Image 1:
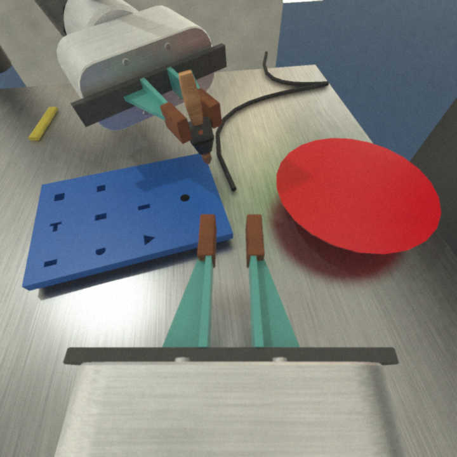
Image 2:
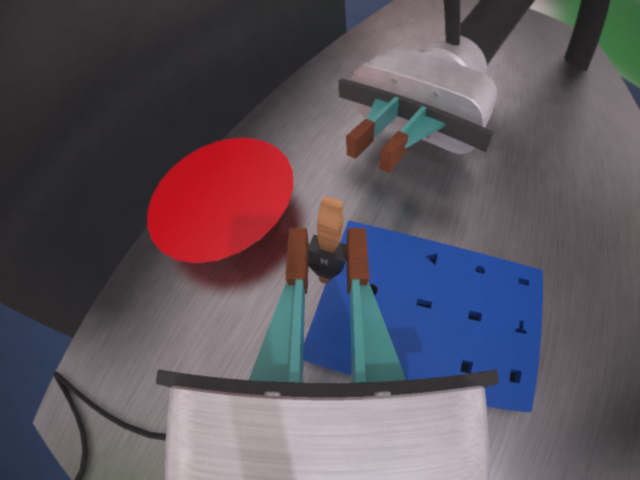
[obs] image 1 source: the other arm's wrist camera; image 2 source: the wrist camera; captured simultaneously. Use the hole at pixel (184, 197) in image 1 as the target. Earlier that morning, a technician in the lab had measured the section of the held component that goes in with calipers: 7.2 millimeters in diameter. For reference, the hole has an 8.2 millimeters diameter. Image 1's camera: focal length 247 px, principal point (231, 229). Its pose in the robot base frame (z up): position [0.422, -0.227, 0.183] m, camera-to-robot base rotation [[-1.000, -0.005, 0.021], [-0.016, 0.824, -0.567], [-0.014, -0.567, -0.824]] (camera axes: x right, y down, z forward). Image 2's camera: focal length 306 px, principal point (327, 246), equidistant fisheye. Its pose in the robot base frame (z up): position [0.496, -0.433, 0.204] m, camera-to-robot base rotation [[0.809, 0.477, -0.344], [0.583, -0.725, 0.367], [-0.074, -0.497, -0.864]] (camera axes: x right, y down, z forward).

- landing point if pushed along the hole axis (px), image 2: (327, 294)
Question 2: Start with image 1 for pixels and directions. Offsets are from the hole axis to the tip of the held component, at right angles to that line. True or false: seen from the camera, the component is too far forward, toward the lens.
False
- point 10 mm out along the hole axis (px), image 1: (182, 189)
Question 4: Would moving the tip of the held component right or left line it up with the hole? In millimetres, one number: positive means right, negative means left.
-24
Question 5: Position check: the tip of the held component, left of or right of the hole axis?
right
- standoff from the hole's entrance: 23 mm
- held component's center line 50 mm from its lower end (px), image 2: (329, 232)
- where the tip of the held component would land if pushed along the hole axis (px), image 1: (210, 182)
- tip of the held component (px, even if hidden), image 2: (324, 280)
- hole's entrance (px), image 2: (371, 289)
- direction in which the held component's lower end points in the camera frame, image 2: [-0.04, 0.50, 0.87]
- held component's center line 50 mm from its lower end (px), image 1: (193, 105)
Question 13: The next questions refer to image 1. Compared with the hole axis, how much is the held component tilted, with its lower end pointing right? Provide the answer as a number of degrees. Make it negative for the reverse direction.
+6
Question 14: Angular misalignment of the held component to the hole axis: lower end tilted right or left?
right
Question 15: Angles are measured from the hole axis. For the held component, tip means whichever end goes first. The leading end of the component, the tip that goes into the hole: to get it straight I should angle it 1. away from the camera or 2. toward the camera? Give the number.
2
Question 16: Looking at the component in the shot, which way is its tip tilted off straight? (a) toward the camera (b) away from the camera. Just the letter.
b
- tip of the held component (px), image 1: (208, 162)
